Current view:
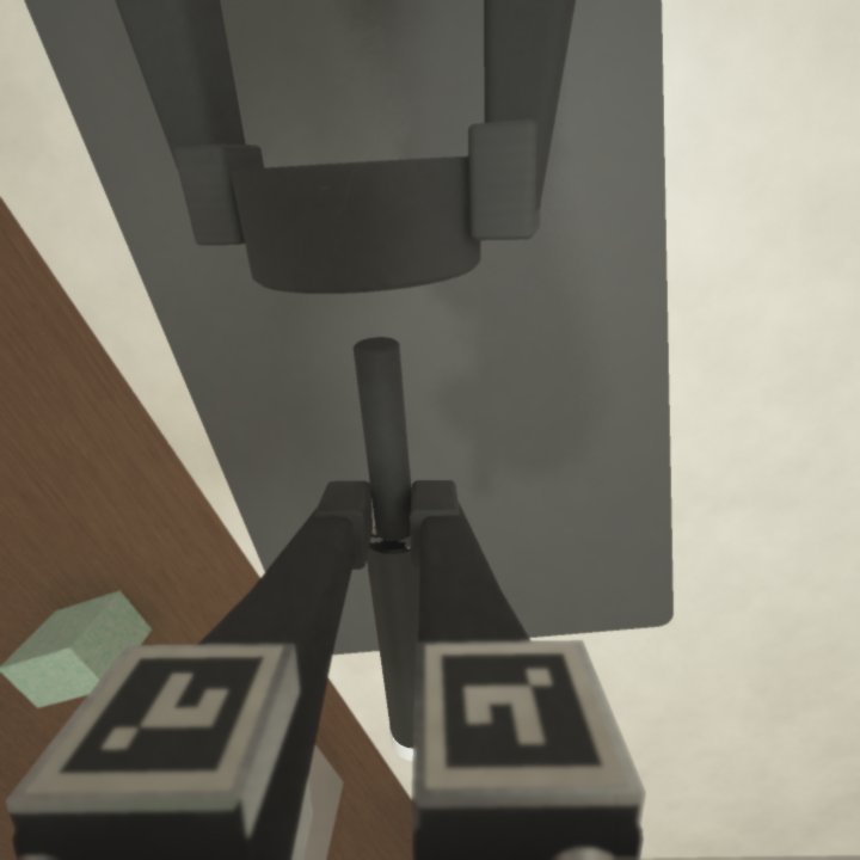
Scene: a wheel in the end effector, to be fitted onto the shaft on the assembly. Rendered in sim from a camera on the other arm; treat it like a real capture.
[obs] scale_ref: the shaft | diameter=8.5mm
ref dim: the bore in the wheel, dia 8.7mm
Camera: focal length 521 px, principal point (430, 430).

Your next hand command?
It's lined up and straight, so slide it straight on.
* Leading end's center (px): (368, 269)
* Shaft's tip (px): (376, 343)
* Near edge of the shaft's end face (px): (376, 349)
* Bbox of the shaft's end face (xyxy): [355, 337, 396, 349]
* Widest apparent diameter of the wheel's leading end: 228 px
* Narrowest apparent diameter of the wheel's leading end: 40 px
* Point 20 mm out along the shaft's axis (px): (363, 224)
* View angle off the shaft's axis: 73°
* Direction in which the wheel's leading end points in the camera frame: [0.05, 0.89, 0.46]
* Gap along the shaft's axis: 12.9 mm
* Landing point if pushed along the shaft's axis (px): (376, 343)
